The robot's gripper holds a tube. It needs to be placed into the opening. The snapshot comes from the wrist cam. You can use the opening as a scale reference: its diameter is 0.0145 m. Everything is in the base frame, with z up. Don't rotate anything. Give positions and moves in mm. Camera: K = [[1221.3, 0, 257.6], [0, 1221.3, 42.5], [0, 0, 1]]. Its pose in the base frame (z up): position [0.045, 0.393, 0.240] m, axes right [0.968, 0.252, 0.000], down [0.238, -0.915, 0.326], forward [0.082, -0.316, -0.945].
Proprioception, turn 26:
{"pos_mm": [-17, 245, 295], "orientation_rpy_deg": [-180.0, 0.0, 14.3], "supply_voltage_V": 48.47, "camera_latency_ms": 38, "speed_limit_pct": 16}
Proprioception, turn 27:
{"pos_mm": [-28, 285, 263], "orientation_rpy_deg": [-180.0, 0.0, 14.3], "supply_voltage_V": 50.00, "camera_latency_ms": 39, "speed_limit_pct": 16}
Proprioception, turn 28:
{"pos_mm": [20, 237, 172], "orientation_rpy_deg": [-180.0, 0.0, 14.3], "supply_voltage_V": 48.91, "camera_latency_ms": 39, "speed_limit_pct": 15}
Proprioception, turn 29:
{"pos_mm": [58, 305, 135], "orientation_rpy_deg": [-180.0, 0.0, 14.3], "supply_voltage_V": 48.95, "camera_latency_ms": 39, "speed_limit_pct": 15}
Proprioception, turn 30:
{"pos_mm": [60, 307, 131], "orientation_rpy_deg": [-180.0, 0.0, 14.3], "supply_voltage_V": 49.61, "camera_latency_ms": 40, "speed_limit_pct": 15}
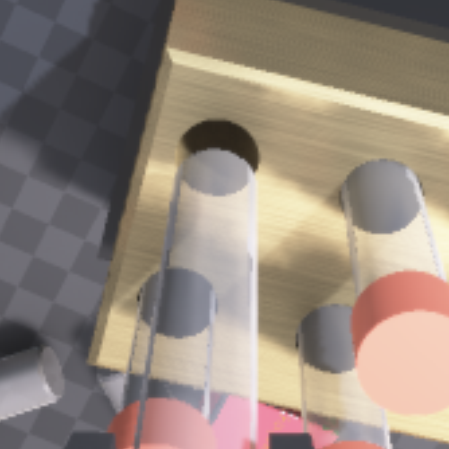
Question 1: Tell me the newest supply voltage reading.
49.61 V

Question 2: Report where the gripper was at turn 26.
[-17, 245, 295]

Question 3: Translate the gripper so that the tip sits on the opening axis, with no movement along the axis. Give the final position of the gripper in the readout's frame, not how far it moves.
[60, 307, 131]
